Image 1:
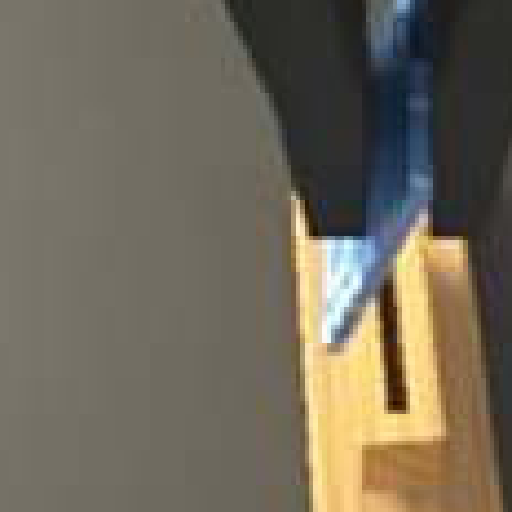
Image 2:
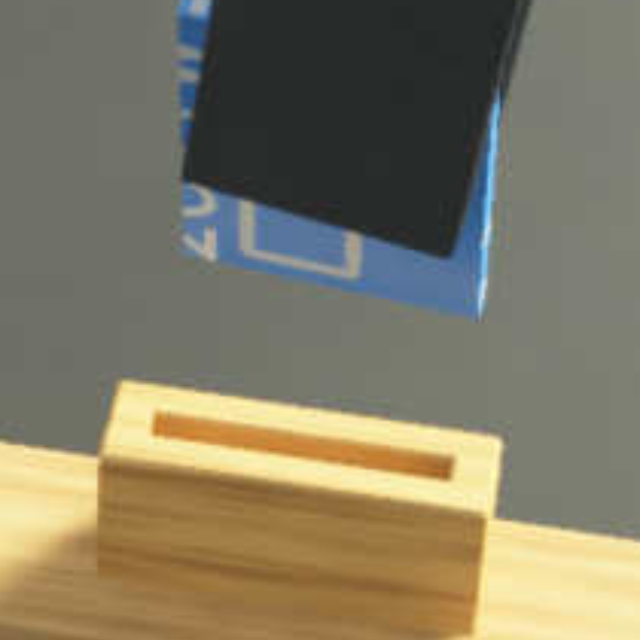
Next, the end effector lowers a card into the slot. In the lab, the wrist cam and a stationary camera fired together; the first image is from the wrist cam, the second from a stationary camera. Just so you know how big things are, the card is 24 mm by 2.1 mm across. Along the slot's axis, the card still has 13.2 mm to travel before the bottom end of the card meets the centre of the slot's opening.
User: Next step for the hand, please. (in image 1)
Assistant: Swing the card's top 15 deg to the left, pivoting on its bottom. Twist it 5 deg anticlockwise, as seen from its top. Move the card 6.0 mm to the right and 0.6 mm toward the viewer. Then push it straight in.
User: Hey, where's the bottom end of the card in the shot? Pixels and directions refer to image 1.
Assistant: [333, 250]
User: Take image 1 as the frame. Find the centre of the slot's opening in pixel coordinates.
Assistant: [389, 310]
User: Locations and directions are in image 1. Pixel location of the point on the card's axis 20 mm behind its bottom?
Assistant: [383, 150]
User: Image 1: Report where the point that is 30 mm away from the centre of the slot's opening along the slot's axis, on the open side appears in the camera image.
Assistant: [391, 171]
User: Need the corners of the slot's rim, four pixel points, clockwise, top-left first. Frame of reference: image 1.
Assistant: [368, 215], [391, 214], [412, 411], [387, 414]
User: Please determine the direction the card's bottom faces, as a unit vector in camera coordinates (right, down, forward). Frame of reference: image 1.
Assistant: [-0.27, 0.54, 0.79]
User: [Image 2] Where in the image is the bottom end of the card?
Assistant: [333, 277]
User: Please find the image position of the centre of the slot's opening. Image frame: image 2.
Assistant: [300, 445]
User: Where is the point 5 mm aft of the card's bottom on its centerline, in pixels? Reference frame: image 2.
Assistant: [334, 241]
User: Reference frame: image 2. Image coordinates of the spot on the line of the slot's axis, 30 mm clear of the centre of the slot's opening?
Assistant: [321, 158]
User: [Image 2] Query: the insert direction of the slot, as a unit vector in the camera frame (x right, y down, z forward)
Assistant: [0.03, 0.77, 0.64]
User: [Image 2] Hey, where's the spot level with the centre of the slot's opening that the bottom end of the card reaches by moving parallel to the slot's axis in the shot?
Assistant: [323, 398]
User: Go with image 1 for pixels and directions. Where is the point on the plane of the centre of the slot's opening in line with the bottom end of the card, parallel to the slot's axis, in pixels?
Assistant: [336, 306]
